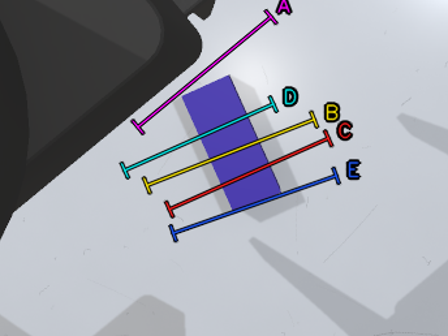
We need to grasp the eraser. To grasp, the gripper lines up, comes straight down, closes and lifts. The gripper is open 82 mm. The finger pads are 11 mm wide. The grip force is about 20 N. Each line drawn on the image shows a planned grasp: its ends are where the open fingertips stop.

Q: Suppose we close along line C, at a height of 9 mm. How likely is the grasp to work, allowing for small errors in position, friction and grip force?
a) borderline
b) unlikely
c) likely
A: c
